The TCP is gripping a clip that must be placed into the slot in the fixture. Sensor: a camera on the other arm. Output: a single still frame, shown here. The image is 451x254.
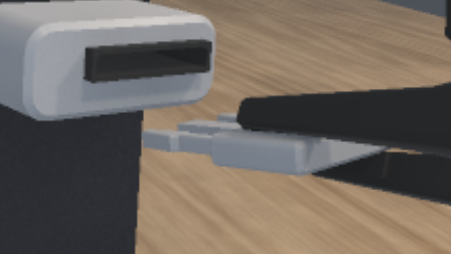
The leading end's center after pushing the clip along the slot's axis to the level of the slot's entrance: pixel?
[149, 115]
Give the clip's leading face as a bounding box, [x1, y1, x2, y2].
[141, 112, 226, 148]
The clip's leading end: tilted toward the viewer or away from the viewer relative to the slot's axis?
Toward
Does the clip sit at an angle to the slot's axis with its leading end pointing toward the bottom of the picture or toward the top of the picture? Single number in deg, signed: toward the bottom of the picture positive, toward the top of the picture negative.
12
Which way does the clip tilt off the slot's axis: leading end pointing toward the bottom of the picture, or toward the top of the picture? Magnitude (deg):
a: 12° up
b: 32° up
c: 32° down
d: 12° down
d
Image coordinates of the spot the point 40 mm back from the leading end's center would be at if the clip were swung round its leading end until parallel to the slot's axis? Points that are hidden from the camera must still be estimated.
[311, 177]
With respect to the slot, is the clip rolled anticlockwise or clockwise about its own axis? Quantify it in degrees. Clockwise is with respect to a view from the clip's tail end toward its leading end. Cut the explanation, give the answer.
Anticlockwise, 1°
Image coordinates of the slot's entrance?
[153, 61]
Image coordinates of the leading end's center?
[185, 129]
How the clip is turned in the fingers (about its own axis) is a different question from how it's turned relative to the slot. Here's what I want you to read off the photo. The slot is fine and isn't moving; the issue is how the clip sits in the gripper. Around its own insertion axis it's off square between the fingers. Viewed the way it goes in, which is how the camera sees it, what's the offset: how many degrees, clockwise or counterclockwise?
31 degrees counterclockwise
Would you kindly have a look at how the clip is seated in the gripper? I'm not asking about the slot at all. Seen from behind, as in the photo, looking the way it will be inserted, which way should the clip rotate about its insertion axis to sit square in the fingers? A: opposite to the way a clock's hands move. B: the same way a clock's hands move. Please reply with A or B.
B
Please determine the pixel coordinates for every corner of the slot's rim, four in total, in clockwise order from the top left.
[97, 55], [207, 46], [206, 67], [96, 77]
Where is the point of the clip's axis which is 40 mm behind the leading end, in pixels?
[327, 142]
